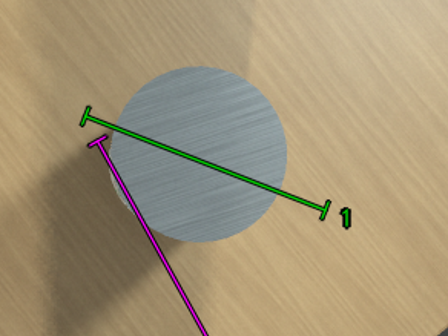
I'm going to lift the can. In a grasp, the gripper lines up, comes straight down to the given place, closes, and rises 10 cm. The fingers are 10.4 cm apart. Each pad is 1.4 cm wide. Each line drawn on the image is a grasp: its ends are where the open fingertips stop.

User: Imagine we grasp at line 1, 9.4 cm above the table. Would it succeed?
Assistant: Yes.
